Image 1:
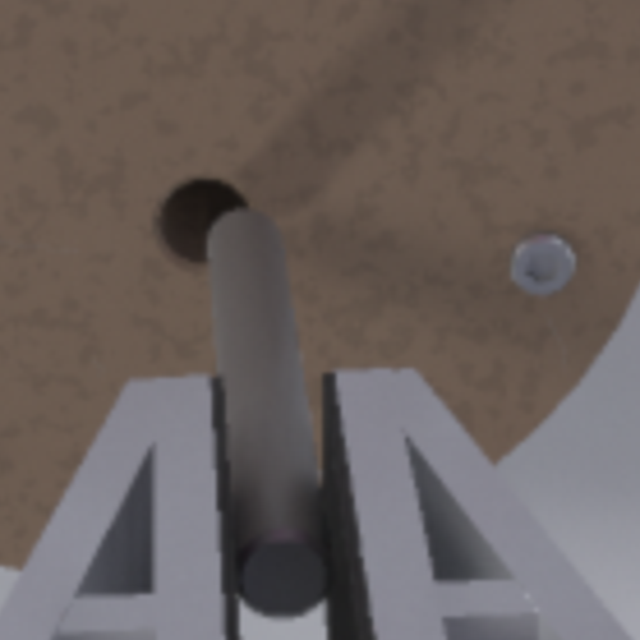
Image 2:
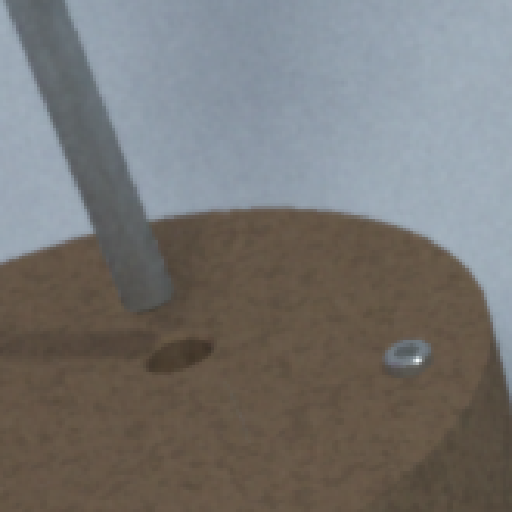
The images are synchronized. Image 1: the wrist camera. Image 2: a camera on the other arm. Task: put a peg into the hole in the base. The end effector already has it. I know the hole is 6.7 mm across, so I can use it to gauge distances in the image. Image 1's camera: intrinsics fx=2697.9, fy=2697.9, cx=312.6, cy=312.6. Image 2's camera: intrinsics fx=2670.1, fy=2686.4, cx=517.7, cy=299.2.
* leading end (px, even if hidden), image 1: (245, 242)
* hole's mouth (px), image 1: (206, 224)
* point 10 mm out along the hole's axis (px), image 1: (209, 281)
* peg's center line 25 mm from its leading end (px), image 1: (260, 376)
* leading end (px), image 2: (150, 301)
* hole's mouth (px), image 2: (177, 351)
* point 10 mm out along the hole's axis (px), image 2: (151, 264)
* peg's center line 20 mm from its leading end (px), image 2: (82, 125)
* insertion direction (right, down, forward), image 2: [0.20, 0.86, 0.47]
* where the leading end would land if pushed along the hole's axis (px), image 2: (163, 344)
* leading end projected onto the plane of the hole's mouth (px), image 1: (242, 214)

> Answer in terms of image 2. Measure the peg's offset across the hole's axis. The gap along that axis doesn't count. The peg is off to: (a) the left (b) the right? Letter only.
a

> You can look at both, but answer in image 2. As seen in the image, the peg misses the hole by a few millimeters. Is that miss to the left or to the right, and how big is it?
To the left, 1.2 mm

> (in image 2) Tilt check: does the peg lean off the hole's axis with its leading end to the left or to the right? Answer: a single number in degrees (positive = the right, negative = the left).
3.7

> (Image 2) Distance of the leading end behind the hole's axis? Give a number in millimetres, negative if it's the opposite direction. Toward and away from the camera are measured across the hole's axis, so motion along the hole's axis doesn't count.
2.4

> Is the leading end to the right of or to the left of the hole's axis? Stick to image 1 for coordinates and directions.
right

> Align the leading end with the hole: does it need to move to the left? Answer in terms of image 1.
yes
